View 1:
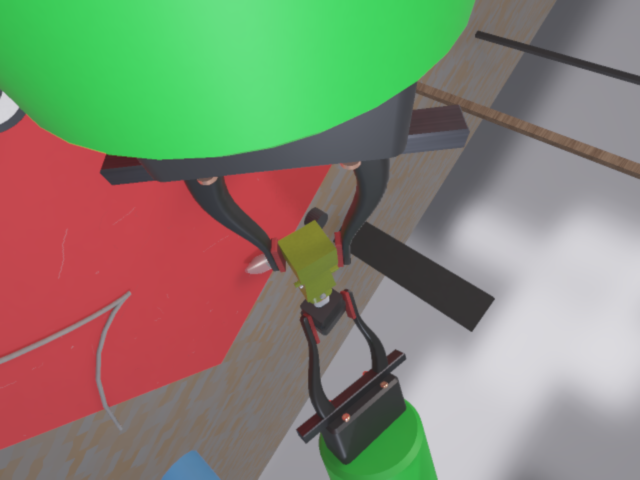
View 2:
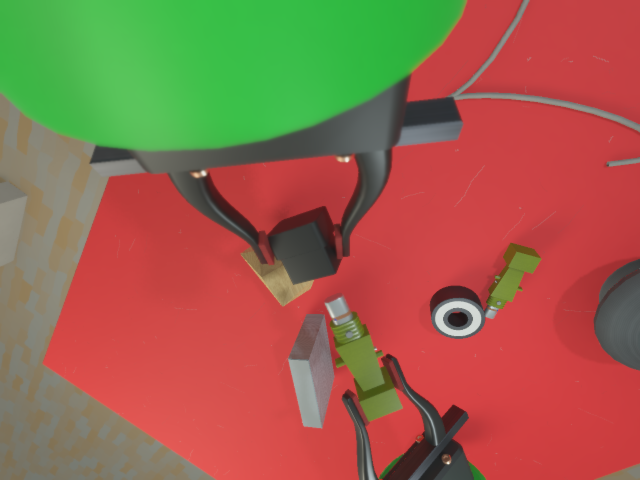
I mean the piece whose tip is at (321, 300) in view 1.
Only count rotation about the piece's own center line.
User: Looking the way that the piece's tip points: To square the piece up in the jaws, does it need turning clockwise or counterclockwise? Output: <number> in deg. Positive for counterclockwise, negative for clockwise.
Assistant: -29
